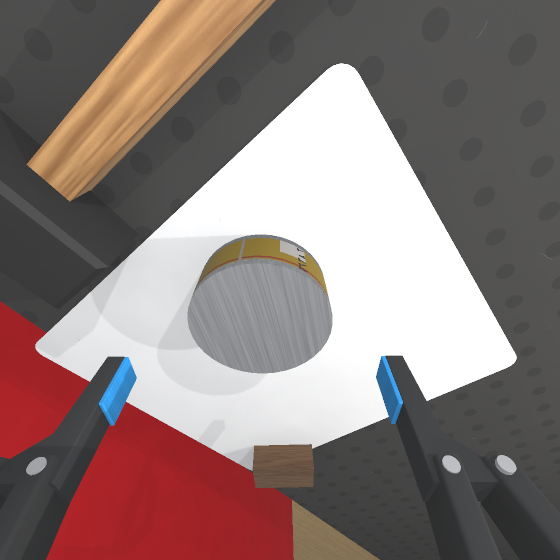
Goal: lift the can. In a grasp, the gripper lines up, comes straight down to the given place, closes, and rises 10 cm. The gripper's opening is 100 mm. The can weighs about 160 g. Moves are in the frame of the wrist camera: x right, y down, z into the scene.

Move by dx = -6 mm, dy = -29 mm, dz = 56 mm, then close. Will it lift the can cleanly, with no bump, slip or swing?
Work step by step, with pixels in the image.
Open fingertips: (169, 290) and (337, 290)
Their height above the table: 22 mm
Way in: clear.
The fingers overlap it by 13 mm from their tips.
Width at the pads: 81 mm
Once gripped, the pads press on it about 15° from head-on.
Weight: about 160 g
Center of mass: (261, 307), 16 mm horizontally from the middle of where it's gripped
The pads can hold that.
Answer: Yes.

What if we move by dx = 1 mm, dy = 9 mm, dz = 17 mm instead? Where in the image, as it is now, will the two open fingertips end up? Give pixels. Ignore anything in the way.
(153, 375) and (368, 374)

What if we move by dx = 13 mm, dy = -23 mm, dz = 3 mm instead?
(167, 309) and (406, 308)

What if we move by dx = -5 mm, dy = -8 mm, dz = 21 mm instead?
(144, 337) and (353, 336)
